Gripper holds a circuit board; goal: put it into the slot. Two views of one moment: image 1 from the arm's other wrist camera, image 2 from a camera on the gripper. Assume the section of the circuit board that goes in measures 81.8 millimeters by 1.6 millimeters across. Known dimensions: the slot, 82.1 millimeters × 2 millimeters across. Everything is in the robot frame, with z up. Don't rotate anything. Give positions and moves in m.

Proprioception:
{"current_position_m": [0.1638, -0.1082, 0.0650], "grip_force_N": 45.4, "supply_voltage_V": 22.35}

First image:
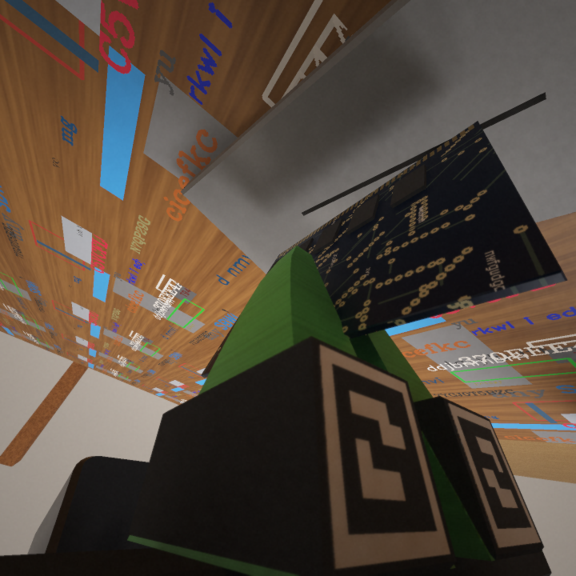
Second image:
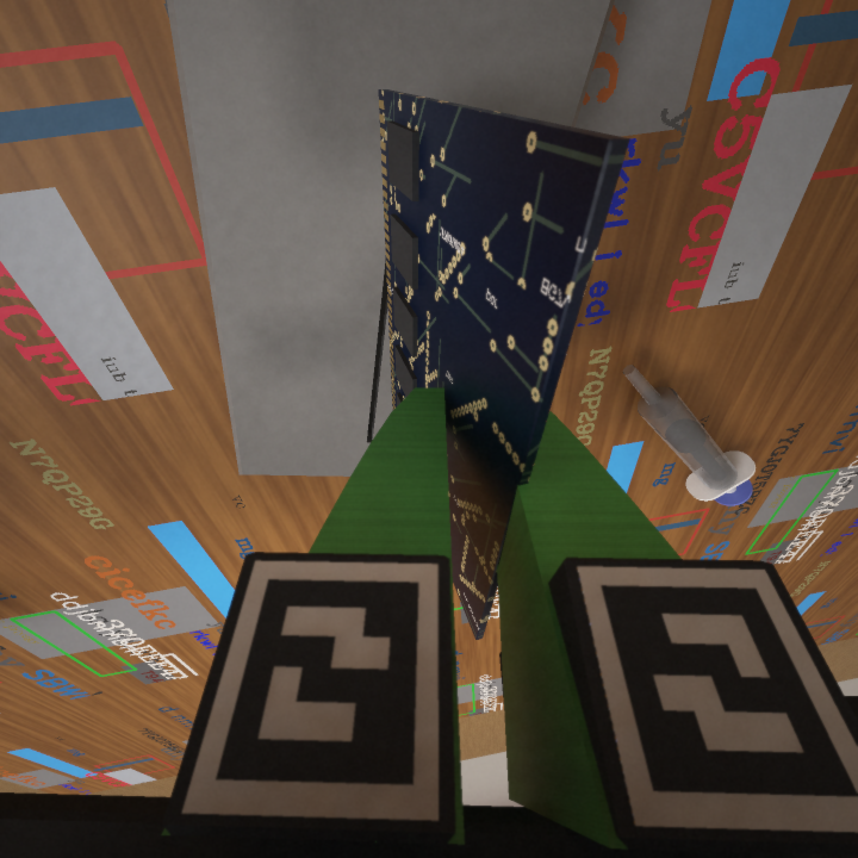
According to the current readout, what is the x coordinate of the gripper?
0.1638

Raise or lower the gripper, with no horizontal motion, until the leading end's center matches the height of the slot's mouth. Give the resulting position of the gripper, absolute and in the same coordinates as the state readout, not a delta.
[0.1638, -0.1082, 0.0517]

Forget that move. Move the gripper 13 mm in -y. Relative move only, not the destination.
[0.0000, -0.0130, 0.0000]

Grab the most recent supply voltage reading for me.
22.35 V
